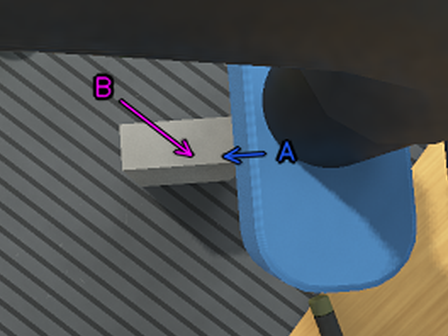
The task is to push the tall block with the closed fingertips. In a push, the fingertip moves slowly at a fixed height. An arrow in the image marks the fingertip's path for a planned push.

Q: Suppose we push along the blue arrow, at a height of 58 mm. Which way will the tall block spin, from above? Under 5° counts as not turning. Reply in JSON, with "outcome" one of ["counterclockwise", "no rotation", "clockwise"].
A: {"outcome": "no rotation"}
